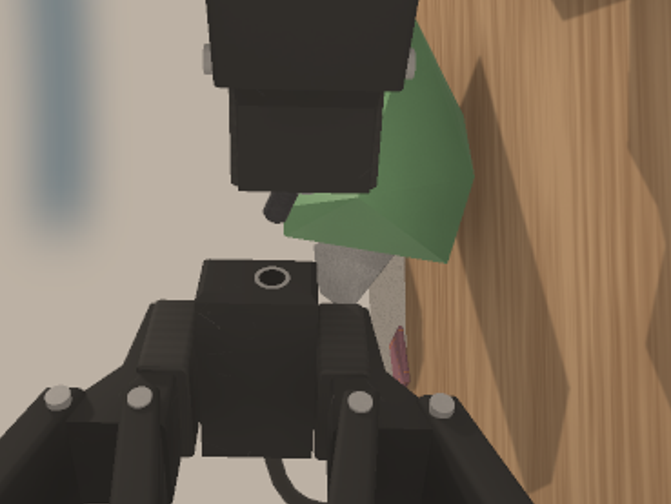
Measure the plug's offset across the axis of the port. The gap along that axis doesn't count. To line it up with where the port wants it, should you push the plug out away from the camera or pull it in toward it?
Pull in
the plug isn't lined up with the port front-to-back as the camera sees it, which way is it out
back, away from the camera
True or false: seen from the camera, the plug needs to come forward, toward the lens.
True
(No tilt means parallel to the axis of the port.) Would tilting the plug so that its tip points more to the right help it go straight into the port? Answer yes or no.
yes
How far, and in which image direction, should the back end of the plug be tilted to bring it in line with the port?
21° to the left
